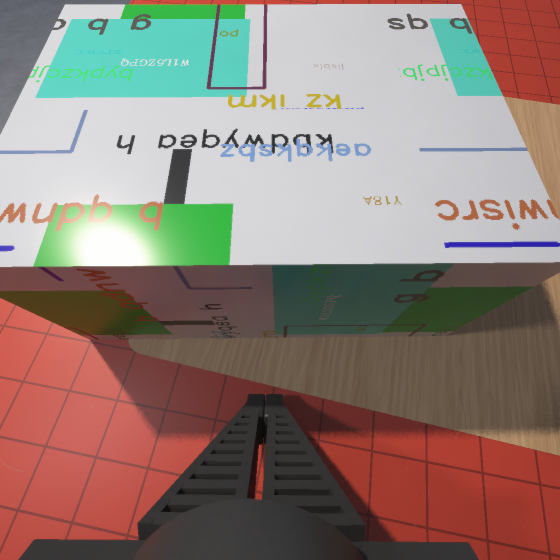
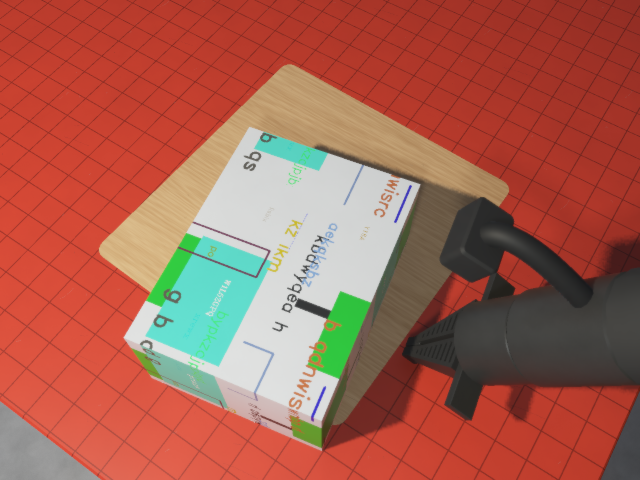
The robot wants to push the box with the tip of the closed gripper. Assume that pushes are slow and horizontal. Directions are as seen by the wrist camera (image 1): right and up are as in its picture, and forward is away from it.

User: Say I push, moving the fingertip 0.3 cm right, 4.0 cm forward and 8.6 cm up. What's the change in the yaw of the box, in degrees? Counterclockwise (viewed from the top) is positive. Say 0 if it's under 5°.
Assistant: 0

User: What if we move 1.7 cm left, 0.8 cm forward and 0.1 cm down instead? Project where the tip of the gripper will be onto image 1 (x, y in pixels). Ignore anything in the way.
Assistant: (232, 402)

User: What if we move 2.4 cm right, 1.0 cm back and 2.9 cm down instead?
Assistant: (320, 483)

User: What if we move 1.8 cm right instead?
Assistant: (304, 407)

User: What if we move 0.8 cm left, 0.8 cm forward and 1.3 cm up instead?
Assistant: (250, 375)
